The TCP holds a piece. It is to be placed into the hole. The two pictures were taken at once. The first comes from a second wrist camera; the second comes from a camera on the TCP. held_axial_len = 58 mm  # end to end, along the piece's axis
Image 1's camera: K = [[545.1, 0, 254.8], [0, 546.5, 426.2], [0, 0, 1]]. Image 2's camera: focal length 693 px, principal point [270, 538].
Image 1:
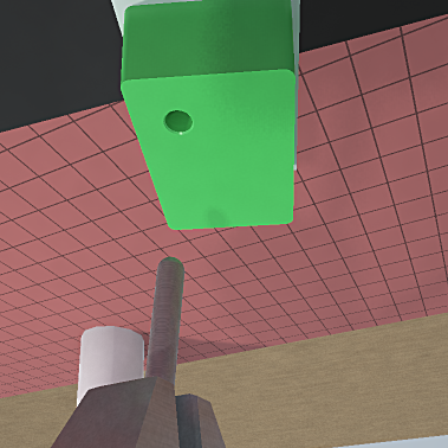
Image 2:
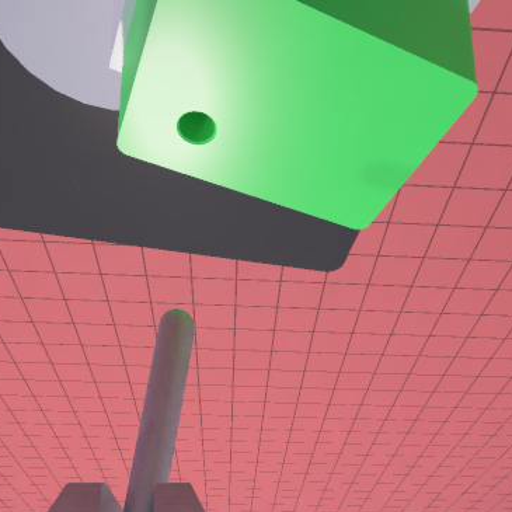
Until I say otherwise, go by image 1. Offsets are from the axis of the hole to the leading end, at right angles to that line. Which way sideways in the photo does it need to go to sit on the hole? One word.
right

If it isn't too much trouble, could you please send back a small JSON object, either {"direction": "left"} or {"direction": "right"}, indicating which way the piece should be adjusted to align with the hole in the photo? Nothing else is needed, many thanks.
{"direction": "right"}

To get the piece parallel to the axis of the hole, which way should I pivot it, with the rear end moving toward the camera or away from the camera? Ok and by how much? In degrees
away, 6.1 degrees

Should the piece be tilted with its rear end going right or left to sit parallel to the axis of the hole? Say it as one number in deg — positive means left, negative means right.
-3.7

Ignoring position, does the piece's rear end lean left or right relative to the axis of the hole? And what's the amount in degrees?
left, 3.7 degrees

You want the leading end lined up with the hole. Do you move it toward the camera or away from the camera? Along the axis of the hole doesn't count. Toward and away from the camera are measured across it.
away

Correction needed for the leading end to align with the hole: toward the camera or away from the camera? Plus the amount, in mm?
away, 1.7 mm
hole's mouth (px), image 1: [178, 122]
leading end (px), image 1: [172, 260]
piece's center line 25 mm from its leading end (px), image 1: [162, 353]
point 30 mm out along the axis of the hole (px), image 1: [177, 224]
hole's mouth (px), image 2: [196, 128]
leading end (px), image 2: [179, 312]
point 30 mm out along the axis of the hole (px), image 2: [192, 260]
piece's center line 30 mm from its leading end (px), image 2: [151, 468]
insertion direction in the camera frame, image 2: [0.00, -0.96, 0.27]
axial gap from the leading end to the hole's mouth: 40.9 mm
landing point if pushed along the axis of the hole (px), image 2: [186, 127]
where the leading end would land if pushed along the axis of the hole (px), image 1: [174, 117]
